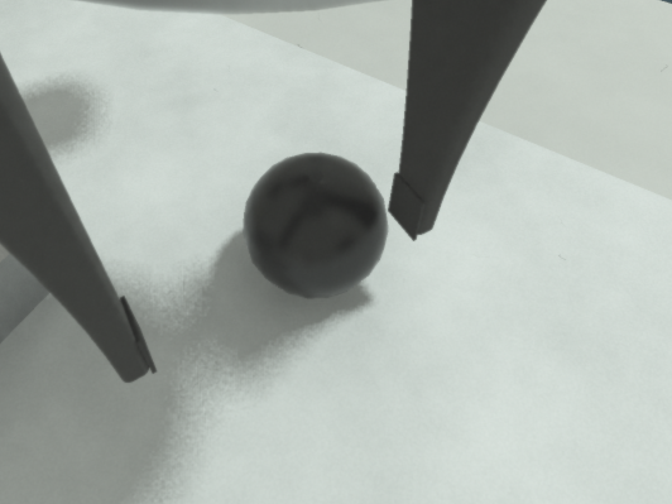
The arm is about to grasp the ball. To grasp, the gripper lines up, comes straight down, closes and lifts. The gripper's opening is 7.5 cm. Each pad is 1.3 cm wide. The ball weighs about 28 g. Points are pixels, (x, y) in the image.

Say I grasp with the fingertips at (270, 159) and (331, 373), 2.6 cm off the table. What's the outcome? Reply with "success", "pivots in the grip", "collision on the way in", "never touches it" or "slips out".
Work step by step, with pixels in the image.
Way in: clear.
The fingers overlap it by 1.8 cm from their tips.
Width at the pads: 4.2 cm
Once gripped, the pads press on it about 15° from head-on.
Weight: about 28 g
Center of mass: (315, 224), 0.9 cm horizontally from the middle of where it's gripped
The pads can hold that.
Answer: success
